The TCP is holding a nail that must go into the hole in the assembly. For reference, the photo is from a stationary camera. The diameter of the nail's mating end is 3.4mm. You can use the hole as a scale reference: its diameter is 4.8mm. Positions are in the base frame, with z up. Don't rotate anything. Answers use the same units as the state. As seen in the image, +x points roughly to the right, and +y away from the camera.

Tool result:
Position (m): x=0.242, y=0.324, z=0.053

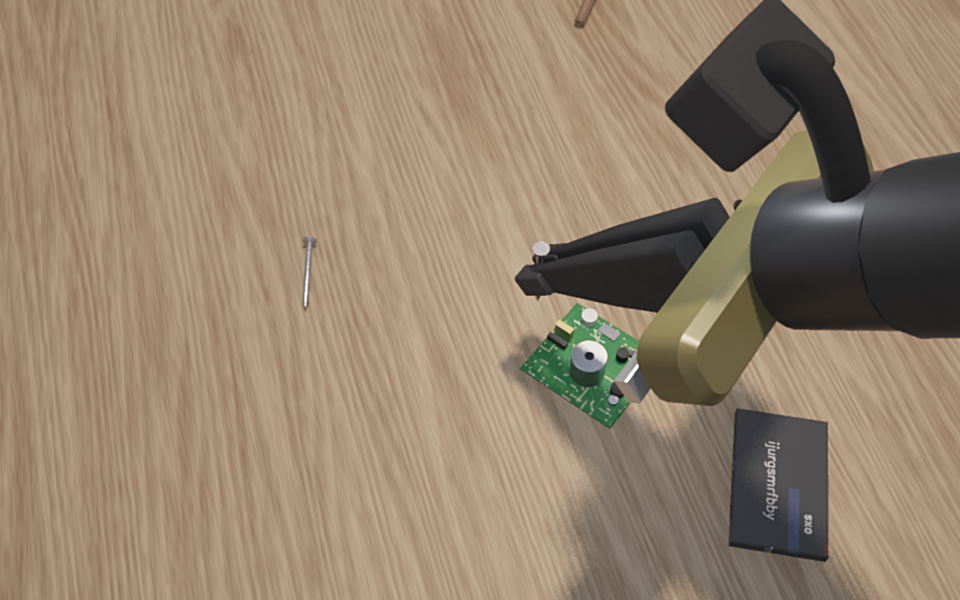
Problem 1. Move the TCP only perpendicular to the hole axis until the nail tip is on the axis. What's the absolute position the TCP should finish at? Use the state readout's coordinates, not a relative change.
x=0.269, y=0.305, z=0.053
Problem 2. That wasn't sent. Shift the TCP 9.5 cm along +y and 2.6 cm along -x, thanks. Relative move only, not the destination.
x=-0.026, y=0.095, z=0.000
